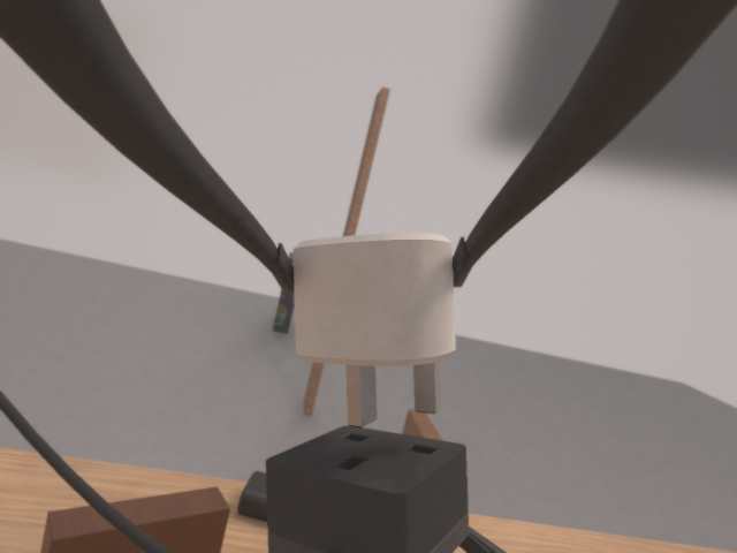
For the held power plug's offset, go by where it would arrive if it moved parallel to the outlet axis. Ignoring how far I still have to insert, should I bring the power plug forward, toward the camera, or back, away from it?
I should bring it forward.
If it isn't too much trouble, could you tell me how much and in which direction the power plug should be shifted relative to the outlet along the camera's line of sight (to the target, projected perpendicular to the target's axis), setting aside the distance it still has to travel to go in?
1.4 mm toward the camera
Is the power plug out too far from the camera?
Yes
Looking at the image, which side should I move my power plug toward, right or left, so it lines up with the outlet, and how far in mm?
Left, 2.7 mm
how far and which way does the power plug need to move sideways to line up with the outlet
2.7 mm left
